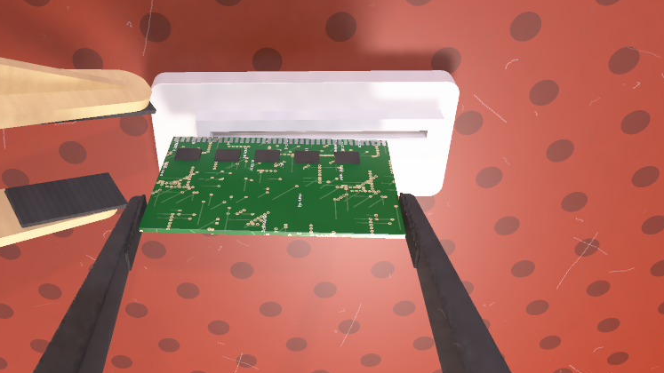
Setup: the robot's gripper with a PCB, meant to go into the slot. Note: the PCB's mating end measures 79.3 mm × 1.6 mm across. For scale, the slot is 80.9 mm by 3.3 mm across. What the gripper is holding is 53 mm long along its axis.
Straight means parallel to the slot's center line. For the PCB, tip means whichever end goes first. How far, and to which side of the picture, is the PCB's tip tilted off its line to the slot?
3° to the right
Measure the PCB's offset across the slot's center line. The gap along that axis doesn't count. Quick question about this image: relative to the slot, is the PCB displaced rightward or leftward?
It's displaced leftward.
